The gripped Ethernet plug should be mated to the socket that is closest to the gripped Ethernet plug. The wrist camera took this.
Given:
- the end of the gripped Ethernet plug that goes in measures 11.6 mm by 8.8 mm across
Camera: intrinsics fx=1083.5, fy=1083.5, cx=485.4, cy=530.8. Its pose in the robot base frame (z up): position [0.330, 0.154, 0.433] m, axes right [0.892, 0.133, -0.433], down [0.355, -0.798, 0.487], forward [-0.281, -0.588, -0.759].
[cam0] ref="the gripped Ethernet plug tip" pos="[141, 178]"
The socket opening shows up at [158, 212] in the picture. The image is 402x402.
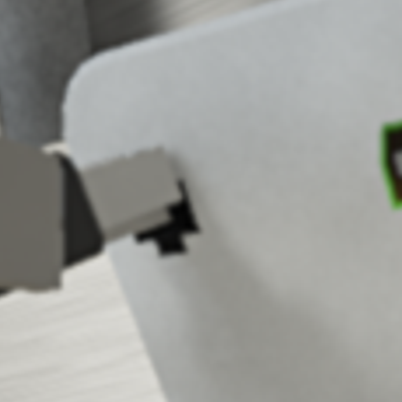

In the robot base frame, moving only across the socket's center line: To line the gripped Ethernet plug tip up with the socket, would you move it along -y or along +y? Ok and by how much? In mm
4 mm -y

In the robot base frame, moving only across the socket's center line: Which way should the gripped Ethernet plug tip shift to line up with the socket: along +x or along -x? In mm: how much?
2 mm +x

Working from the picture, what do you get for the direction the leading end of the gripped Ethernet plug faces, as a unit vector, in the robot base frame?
[0.01, 0.00, -1.00]

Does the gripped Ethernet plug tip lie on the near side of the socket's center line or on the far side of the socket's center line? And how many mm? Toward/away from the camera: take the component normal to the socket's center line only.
0 mm

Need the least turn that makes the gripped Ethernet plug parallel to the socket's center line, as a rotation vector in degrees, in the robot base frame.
[0, 0, 0]

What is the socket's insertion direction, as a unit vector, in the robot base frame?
[0.00, 0.00, -1.00]
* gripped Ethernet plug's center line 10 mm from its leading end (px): [84, 198]
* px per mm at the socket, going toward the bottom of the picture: 8.3
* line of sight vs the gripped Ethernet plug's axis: 45 degrees
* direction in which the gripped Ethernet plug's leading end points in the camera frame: [0.44, -0.49, 0.75]
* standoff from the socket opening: 1 mm
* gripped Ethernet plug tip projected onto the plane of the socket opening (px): [145, 177]
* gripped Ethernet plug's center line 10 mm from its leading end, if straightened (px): [85, 198]
